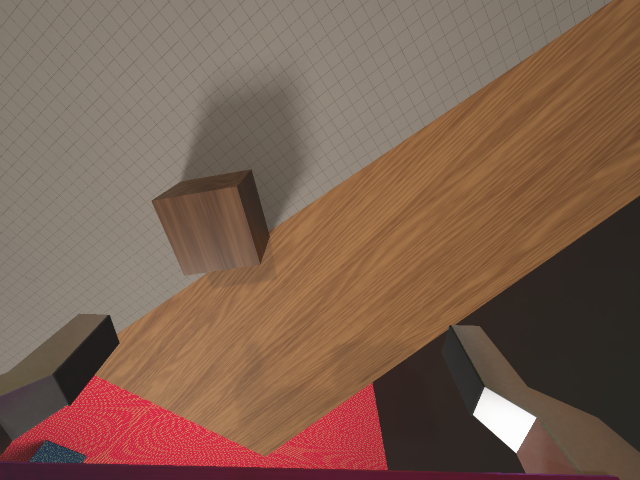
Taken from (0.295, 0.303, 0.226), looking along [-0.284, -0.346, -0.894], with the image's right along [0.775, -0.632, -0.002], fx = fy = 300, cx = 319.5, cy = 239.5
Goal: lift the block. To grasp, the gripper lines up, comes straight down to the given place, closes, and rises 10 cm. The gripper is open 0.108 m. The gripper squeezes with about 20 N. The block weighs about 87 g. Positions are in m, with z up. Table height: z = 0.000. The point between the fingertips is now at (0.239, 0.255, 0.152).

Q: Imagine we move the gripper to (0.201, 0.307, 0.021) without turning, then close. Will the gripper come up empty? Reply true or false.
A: true
